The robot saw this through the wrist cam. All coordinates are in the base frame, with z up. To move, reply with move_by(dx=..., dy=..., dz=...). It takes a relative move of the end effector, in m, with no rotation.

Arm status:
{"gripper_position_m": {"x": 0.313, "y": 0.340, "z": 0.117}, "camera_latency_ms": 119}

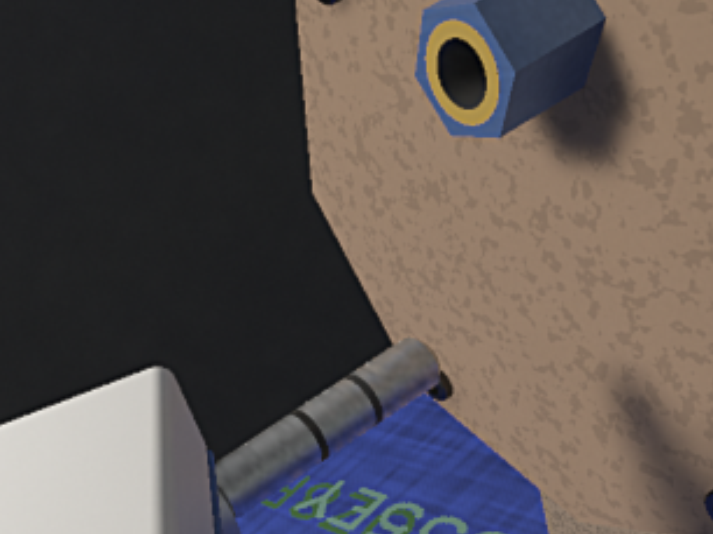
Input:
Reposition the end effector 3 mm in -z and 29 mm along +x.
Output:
move_by(dx=0.029, dy=0.000, dz=-0.003)
